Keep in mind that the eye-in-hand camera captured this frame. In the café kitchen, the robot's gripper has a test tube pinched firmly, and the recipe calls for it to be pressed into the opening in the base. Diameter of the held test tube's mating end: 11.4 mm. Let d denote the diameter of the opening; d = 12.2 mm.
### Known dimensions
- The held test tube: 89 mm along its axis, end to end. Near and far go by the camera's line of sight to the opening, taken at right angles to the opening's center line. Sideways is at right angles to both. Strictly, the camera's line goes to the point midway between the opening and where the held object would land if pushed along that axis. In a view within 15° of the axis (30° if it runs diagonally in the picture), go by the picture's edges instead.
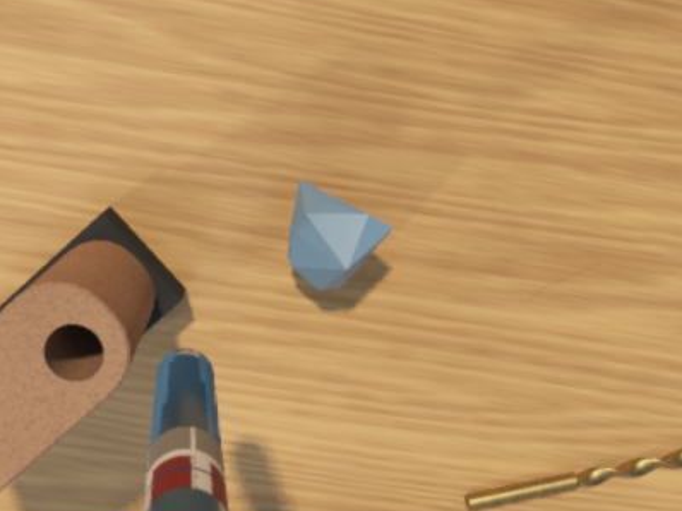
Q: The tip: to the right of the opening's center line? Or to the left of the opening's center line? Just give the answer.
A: Right
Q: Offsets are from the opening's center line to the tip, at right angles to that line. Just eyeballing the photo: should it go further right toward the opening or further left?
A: It should go further left.
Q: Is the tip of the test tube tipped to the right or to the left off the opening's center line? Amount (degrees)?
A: 3 deg left
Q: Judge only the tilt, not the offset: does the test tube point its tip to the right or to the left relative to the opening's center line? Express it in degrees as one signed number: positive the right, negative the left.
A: -3
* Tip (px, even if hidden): (185, 374)
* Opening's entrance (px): (73, 353)
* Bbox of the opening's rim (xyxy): [44, 324, 103, 381]
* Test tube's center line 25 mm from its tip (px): (185, 418)
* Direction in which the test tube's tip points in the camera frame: [-0.09, -0.31, 0.95]
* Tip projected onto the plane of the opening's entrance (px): (187, 366)
